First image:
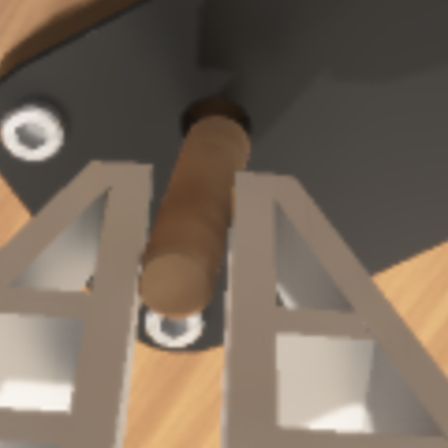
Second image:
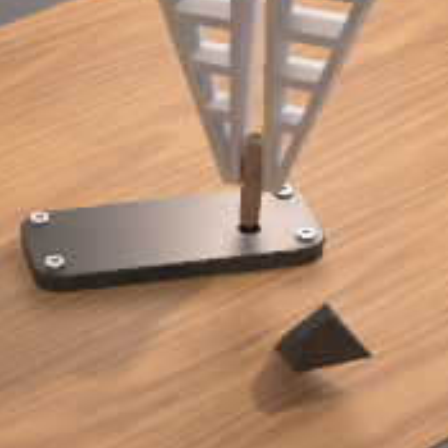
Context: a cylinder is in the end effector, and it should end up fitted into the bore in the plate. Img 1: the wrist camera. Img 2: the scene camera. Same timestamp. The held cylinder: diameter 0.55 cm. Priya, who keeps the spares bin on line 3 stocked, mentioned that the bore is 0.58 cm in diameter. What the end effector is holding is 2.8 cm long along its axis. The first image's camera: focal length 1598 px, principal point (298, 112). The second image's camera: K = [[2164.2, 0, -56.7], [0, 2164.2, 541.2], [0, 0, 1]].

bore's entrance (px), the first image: (214, 127)
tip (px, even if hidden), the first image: (217, 145)
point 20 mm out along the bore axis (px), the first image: (206, 261)
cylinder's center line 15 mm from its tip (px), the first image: (196, 213)
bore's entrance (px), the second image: (249, 228)
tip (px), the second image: (249, 220)
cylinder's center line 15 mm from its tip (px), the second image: (252, 177)
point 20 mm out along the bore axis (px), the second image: (252, 161)
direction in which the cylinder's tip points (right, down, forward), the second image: [0.04, 0.64, 0.77]
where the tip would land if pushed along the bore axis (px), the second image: (248, 226)
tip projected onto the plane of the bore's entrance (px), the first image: (218, 133)
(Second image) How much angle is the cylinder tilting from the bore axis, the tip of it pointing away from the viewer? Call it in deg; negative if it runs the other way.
11.3
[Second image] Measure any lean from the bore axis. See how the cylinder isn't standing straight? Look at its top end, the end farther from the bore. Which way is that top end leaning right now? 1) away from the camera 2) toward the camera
2
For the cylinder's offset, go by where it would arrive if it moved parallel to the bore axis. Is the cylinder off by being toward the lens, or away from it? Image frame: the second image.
Away from the lens, 0.7 mm.
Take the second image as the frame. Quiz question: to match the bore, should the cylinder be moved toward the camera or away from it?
Toward it
